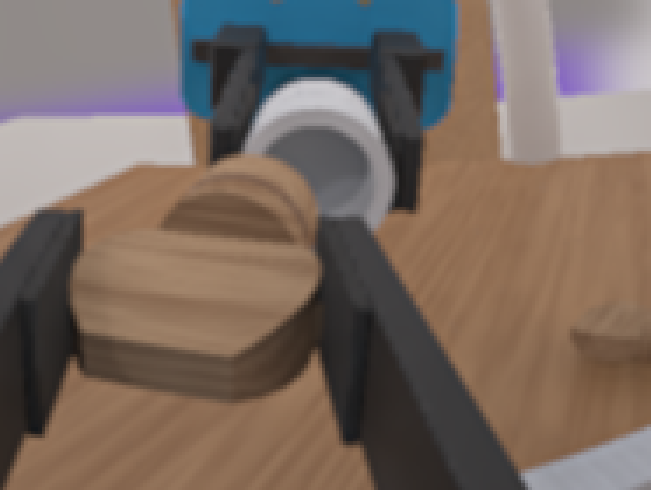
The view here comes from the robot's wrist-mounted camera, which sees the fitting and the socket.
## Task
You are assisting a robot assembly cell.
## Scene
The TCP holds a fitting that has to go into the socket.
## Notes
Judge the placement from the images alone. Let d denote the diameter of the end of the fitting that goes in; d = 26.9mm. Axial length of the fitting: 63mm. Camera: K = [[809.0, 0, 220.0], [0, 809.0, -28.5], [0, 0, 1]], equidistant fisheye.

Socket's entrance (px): [314, 184]
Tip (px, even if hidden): [255, 214]
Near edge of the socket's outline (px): [323, 125]
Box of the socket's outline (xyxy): [254, 125, 375, 241]
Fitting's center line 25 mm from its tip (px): [225, 262]
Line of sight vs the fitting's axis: 24°
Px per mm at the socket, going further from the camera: 4.3
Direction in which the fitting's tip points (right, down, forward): [0.25, -0.06, 0.97]
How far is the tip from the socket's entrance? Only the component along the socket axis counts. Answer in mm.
Can't tell exactly from this far: about 1 to 20 mm. A closer look would settle it.
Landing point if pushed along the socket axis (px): [260, 194]
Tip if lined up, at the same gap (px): [314, 204]
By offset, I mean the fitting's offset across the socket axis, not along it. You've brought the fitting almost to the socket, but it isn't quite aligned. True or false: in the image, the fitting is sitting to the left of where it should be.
True
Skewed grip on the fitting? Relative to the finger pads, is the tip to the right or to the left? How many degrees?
15° right
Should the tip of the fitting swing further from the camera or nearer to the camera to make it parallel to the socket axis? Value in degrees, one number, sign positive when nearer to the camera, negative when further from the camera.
-4
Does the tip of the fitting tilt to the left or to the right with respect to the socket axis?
Right
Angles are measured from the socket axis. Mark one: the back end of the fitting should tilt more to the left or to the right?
right
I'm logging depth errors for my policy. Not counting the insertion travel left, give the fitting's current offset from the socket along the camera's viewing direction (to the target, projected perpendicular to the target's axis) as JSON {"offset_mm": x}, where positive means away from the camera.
{"offset_mm": 4}
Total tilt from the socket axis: 8°
